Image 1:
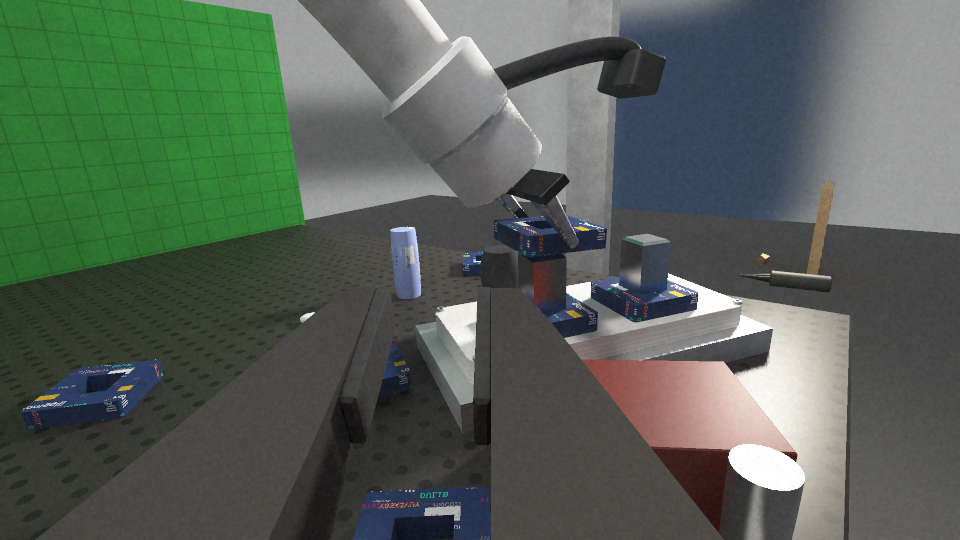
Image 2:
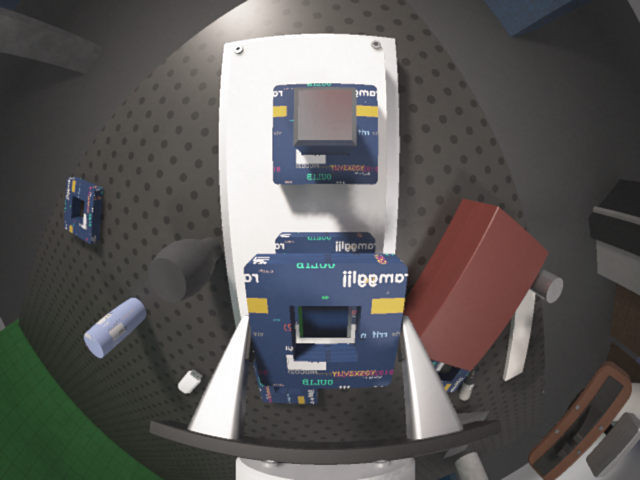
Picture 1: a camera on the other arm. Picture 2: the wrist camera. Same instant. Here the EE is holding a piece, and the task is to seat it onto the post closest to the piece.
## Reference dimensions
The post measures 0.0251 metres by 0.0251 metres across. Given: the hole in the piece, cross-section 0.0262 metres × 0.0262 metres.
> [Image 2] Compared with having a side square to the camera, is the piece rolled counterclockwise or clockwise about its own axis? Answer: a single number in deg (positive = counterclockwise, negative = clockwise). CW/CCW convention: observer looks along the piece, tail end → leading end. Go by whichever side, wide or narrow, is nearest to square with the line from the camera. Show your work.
Across its leading end, its midline runs from (259, 317) to (392, 317)
Square to the camera, that would run from (258, 316) to (392, 317)
So it's rolled about 0°
=> 0
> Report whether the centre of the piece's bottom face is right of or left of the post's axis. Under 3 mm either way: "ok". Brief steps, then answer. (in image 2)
Leading end at (325, 318), post at (325, 318)
Gap along the axis ≈ 6.7 mm
Pushed straight on, it lands at (325, 311)
Its miss has a component of 0.4 px right
Scale that way ≈ 2.2 px/mm
Offset = 0.4 / 2.2 = 0.2 mm
=> ok
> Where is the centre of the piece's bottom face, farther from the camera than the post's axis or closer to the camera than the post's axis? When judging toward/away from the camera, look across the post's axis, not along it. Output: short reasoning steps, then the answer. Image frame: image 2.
Image 2: leading end at (325, 318), post at (325, 318)
Image 1: leading end at (547, 243), post at (541, 253)
Let g be the gap along the axis, d the offset away from image 2's camera, and s the offset to the right in image 2
s ≈ 0.2 mm
In image 2 it looks 0.0 mm out along the axis: 0.53 g + 0.85 d = 0.0
In image 1 it looks 7.0 mm out along the axis: 0.96 g - 0.12 d - 0.24 s = 7.0
Solving: g = 6.8 mm, d = -4.2 mm
=> Closer
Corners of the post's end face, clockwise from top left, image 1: (521, 251), (548, 247), (562, 254), (534, 258)
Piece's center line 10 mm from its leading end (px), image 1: (547, 228)
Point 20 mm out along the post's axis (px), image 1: (541, 224)
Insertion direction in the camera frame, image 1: [0.04, 0.95, 0.30]
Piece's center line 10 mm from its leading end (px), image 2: (325, 331)
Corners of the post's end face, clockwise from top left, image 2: (301, 298), (348, 298), (347, 336), (303, 336)
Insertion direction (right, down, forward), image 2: [0.00, -0.26, 0.96]
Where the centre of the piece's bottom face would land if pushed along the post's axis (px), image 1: (547, 252)
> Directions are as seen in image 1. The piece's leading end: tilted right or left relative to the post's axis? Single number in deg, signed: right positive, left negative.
-1
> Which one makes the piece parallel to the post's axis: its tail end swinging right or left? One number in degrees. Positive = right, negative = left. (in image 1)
-1
